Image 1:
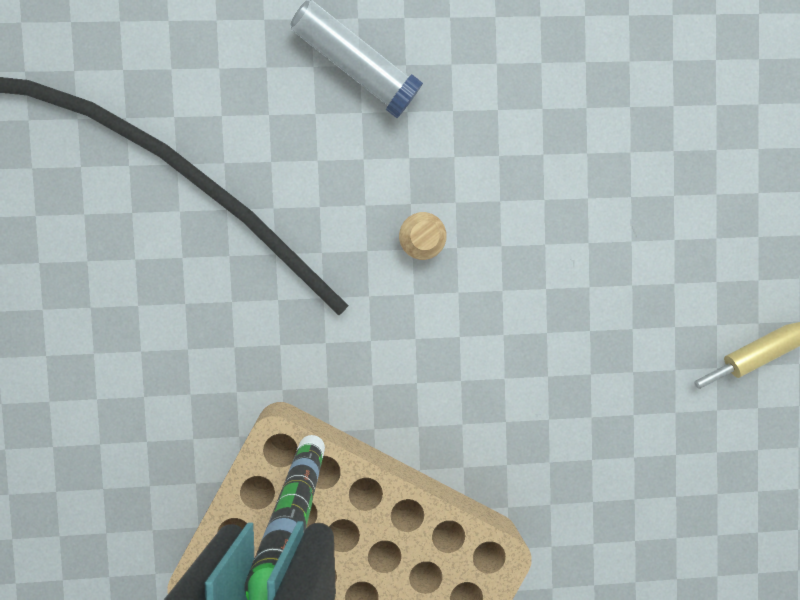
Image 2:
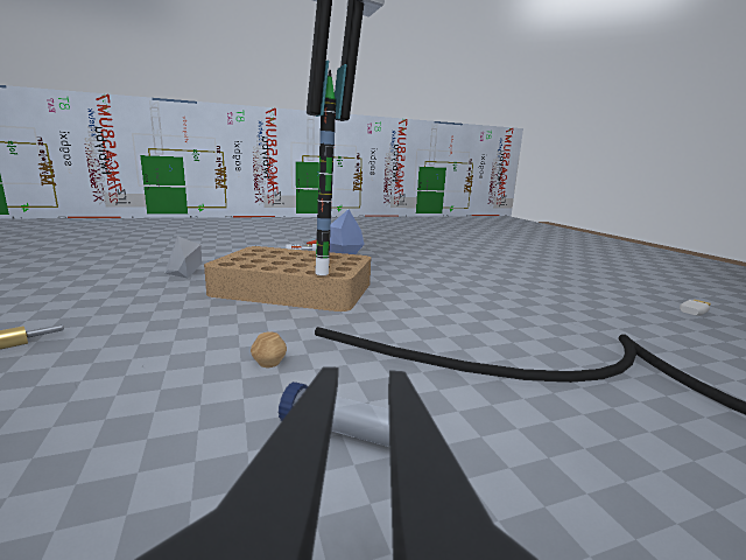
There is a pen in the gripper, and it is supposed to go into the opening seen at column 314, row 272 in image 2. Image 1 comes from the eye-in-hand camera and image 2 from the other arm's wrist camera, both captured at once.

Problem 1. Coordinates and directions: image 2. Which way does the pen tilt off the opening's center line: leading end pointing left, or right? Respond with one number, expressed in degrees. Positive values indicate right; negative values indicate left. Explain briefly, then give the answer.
Leading end at [321, 274]
50 mm back along its center line: [324, 209]
If it were straight, that would be at [322, 209]
The difference has a component of 2.2 px right
At about 1.36 px/mm, that's 2.2 / 1.36 = 1.6 mm
Its tail end leans asin(1.6 / 50) = 2° that way, so its leading end points left
Answer: -2

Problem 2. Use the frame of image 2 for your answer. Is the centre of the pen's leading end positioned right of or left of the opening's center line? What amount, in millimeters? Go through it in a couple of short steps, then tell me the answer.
Leading end at [321, 274], opening at [314, 272]
Gap along the axis ≈ 1.3 mm
Pushed straight in, it lands at [321, 276]
Its miss has a component of 7.9 px right
Scale that way ≈ 1.28 px/mm
Offset = 7.9 / 1.28 = 6.2 mm
Answer: 6.2 mm right

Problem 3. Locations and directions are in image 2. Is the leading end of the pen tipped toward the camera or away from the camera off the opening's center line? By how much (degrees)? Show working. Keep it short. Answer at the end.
If it were straight, the pen would be seen about 74° from end-on
It's seen about 72° from end-on
Its tail end leans 74 - 72 = 2° toward the camera, so its leading end points away from the camera
Answer: 2° away

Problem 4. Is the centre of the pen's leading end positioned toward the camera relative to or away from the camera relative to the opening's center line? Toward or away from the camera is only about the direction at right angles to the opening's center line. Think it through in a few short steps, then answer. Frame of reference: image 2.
Image 2: leading end at [321, 274], opening at [314, 272]
Image 1: leading end at [311, 447], opening at [323, 472]
Let g be the gap along the axis, d the offset away from image 2's camera, and s the offset to the right in image 2
s ≈ 6.2 mm
In image 2 it looks -1.4 mm out along the axis: 0.96 g + 0.27 d = -1.4
In image 1 it looks -9.1 mm out along the axis: 0.3 g + 0.95 d - 0.06 s = -9.1
Solving: g = 1.2 mm, d = -9.6 mm
Answer: toward

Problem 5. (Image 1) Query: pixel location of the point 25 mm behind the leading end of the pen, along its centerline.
[306, 464]

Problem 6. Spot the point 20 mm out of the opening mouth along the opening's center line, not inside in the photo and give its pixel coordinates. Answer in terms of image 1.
[321, 489]

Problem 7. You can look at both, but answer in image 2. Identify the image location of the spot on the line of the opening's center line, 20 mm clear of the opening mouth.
[314, 248]

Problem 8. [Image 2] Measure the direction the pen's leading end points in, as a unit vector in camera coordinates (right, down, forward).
[-0.08, 0.95, 0.31]

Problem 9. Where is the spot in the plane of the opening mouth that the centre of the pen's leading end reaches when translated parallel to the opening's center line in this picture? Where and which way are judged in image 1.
[312, 446]

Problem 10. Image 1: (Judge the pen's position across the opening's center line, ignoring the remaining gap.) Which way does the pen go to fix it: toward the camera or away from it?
Away from the camera, 9.8 mm.

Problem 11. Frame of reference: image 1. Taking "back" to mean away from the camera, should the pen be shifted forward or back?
back

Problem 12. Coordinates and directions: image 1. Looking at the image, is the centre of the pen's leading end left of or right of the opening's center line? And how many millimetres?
5.9 mm left

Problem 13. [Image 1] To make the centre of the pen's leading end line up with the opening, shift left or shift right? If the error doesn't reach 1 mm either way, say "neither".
right
